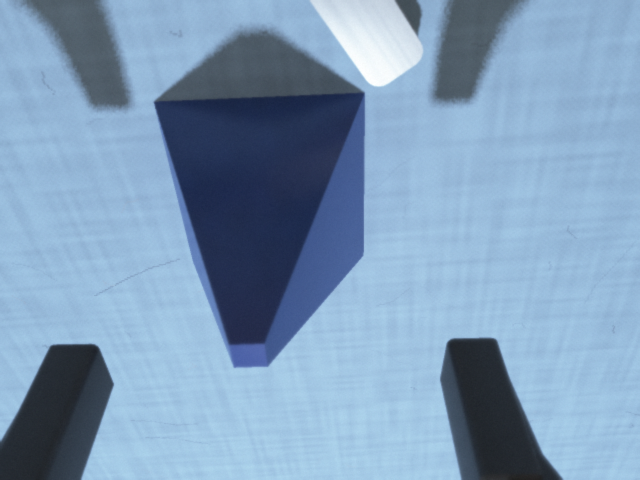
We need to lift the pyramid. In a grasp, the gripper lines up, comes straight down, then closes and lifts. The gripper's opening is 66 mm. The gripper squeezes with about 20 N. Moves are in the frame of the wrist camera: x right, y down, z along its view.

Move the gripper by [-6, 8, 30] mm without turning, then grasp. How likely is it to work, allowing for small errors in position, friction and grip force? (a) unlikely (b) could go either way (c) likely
a
